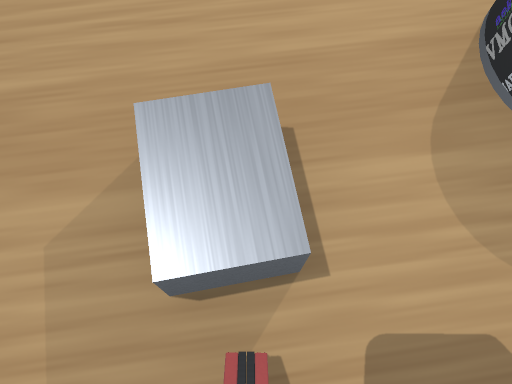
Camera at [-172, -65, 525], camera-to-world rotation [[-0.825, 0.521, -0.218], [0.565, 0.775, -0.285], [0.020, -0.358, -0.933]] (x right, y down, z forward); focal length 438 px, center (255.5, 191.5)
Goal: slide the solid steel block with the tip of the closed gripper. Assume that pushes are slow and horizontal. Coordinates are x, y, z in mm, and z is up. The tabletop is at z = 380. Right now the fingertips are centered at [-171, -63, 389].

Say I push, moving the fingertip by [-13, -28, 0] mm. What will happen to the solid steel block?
It slides along with almost no turn.
